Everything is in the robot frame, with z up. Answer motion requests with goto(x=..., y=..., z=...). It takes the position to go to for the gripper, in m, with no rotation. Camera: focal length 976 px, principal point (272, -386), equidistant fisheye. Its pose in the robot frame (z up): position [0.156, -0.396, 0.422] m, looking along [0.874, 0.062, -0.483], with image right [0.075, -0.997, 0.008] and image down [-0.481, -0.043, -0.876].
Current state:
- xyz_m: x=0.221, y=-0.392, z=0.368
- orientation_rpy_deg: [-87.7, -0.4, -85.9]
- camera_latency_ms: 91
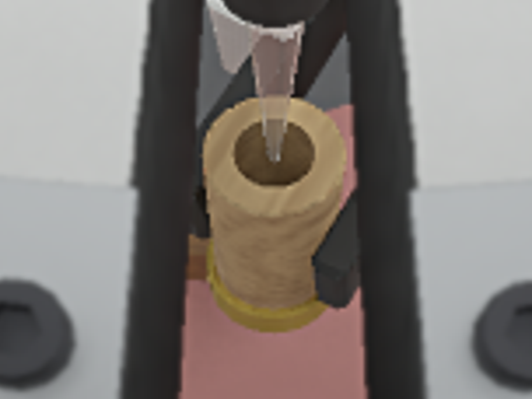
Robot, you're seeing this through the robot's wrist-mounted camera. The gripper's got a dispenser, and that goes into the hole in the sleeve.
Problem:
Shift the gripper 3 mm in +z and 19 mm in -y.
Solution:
goto(x=0.221, y=-0.411, z=0.371)

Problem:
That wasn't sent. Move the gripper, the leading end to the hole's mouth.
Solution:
goto(x=0.222, y=-0.392, z=0.368)

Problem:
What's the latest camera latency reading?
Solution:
91 ms
